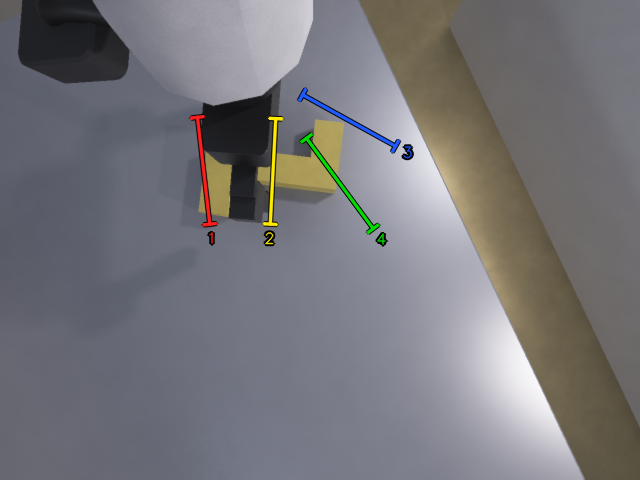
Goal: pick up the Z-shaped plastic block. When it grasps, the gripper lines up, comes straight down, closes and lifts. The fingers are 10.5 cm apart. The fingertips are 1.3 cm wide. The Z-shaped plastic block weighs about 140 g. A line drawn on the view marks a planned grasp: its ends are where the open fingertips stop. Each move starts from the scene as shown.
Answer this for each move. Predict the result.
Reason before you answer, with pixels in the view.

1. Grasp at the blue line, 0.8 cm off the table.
Open fingertips: (302, 94) and (395, 146)
Way in: clear.
Between the pads: nothing. They close 0.4 cm to the side of it.
Answer: The fingers miss it, and close on air.

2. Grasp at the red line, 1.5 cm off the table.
Open fingertips: (197, 117) and (209, 224)
Way in: clear.
The fingers overlap it by 1.5 cm from their tips.
They meet a corner or a slope.
That's too steep for friction to hold.
Answer: It slips out as the fingers close.

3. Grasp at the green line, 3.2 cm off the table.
Open fingertips: (306, 138) and (373, 228)
Way in: clear.
Between the pads: nothing. They close 0.2 cm short of it.
Answer: The fingers miss it, and close on air.
